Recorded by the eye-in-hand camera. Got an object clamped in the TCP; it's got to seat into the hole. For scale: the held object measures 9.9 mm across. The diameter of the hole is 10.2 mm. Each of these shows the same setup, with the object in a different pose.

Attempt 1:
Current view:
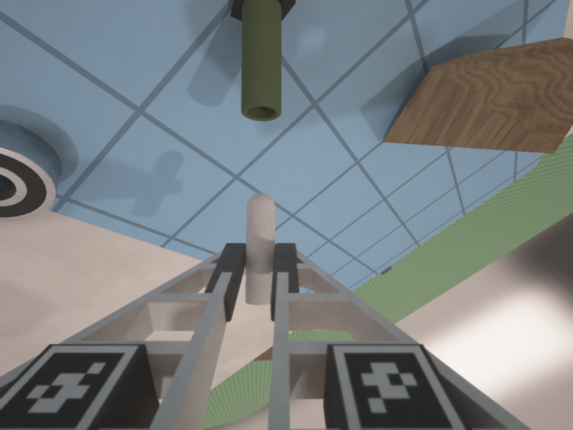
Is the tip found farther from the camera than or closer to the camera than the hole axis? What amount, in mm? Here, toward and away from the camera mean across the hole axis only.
0 mm

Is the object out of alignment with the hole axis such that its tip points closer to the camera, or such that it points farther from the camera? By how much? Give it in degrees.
0 degrees

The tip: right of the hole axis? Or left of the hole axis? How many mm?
0 mm

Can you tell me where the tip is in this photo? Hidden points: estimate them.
(260, 193)

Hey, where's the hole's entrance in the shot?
(261, 113)

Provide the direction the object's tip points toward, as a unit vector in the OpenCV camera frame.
[0.00, -1.00, 0.07]

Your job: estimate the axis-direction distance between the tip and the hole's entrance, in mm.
28 mm

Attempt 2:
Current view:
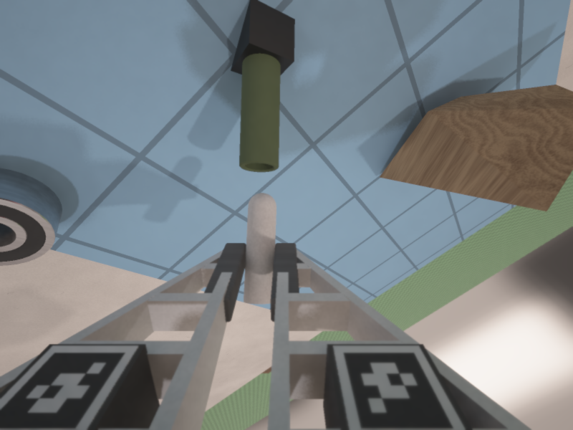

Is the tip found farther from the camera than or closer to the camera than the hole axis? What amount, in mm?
Closer, 2 mm

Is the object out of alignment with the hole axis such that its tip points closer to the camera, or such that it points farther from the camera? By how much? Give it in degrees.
Farther, 2 degrees

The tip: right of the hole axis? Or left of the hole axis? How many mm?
Right, 2 mm

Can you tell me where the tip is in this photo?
(262, 193)

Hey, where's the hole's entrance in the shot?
(259, 167)

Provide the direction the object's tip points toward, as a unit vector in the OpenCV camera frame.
[0.03, -0.99, 0.14]

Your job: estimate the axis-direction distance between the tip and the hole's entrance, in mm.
10 mm

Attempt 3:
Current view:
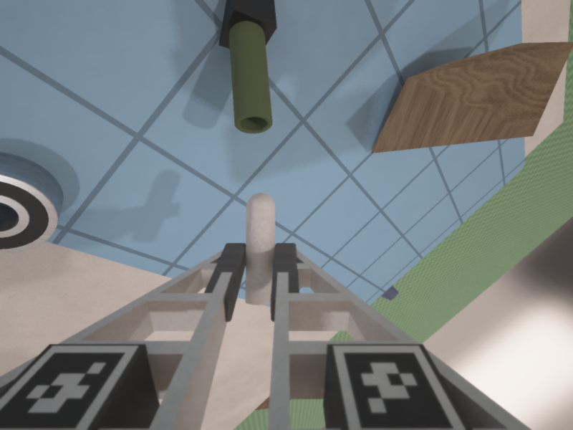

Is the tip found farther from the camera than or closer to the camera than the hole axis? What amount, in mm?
Closer, 3 mm

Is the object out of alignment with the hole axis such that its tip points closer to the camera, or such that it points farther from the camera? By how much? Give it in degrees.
Closer, 8 degrees

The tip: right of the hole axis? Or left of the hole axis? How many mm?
Right, 1 mm

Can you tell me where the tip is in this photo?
(260, 193)

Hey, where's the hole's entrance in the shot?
(253, 124)

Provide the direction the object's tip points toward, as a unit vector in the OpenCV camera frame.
[0.00, -1.00, 0.07]

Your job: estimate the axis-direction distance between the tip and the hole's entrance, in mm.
27 mm

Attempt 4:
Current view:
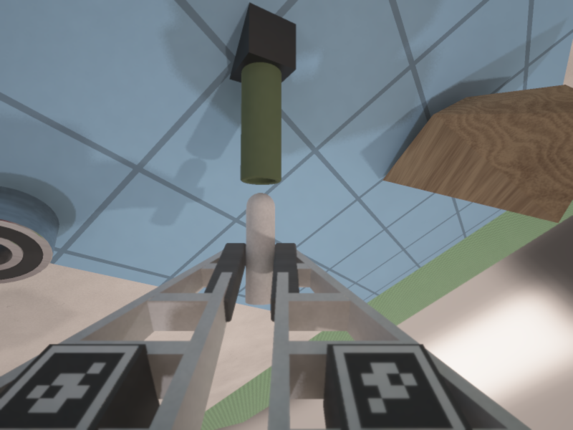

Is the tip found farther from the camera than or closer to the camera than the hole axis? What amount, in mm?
0 mm

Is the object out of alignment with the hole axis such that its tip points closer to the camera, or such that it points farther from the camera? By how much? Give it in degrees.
0 degrees

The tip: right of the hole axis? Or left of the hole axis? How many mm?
0 mm

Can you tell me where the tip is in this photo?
(260, 193)

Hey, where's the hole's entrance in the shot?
(261, 181)

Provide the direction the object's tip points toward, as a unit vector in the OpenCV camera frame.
[0.00, -1.00, 0.08]

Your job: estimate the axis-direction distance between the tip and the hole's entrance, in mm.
4 mm

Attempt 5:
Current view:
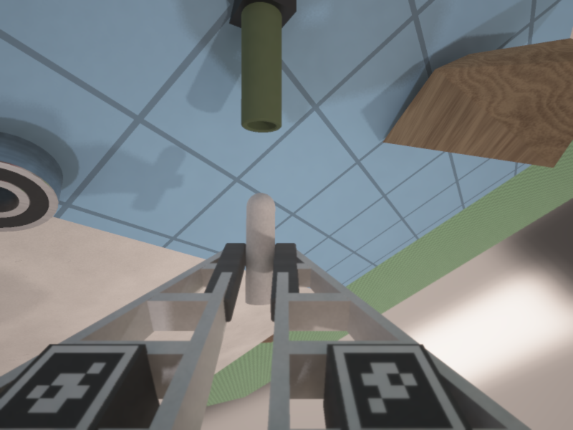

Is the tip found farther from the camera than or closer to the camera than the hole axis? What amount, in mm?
Closer, 2 mm

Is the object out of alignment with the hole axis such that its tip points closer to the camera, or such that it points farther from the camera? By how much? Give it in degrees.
Farther, 2 degrees

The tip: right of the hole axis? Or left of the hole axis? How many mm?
0 mm

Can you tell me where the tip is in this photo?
(260, 193)

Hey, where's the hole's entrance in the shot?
(261, 126)

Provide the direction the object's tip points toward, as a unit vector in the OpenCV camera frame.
[0.00, -1.00, 0.05]

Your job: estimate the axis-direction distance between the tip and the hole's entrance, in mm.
24 mm
